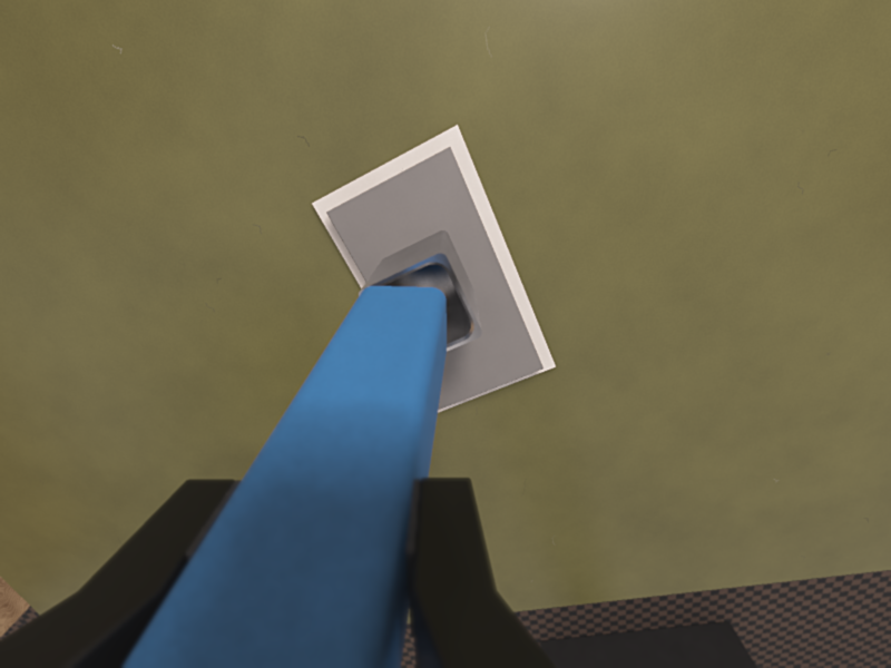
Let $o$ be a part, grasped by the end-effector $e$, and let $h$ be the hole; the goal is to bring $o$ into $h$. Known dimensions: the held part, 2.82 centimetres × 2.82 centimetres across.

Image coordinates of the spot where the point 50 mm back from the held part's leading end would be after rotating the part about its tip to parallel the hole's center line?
[381, 409]

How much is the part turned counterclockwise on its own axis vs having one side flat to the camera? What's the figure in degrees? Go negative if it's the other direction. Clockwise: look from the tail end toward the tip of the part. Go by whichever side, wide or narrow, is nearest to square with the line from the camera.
20

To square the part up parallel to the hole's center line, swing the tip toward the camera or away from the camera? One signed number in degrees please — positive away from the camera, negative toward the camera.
8

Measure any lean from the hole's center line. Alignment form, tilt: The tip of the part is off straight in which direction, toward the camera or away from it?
The tip is off straight by 8° toward the camera.

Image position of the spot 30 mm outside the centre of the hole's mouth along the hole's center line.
[414, 351]

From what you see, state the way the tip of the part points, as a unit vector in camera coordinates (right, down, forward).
[0.08, -0.52, 0.85]

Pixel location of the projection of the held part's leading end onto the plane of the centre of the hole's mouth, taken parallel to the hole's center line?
[407, 315]

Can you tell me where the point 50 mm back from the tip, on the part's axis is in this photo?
[368, 430]

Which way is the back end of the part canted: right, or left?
It's canted left.

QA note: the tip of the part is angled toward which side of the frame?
Right

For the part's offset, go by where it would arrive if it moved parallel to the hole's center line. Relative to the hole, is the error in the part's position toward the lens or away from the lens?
Away from the lens

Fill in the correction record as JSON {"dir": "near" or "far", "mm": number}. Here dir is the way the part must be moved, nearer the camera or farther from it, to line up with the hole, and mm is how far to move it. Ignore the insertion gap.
{"dir": "near", "mm": 1.6}

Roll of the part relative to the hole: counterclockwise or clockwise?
clockwise

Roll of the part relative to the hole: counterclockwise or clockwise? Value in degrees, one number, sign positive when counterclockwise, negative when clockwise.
-25

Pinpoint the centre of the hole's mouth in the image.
[421, 314]

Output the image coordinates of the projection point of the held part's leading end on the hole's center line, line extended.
[419, 324]

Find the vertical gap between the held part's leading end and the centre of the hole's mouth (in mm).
9.1 mm

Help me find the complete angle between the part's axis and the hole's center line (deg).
8°
